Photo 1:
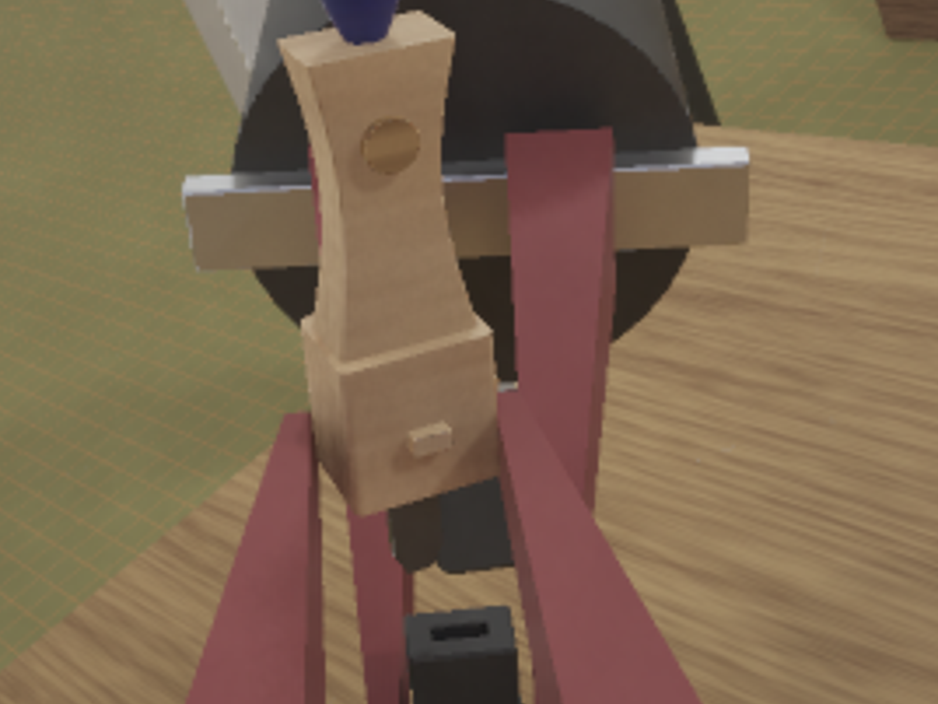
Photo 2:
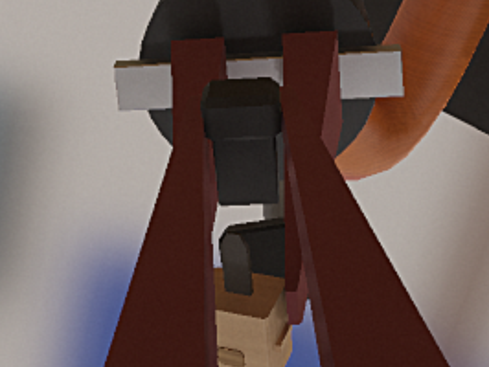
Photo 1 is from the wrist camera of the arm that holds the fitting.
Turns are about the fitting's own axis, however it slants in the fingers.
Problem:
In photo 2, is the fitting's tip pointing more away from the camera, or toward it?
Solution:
toward
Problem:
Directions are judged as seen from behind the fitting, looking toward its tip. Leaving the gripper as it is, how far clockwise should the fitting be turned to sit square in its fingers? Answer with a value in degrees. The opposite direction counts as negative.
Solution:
+19
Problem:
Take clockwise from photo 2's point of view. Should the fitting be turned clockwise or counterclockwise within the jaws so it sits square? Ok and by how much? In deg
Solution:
counterclockwise, 19°
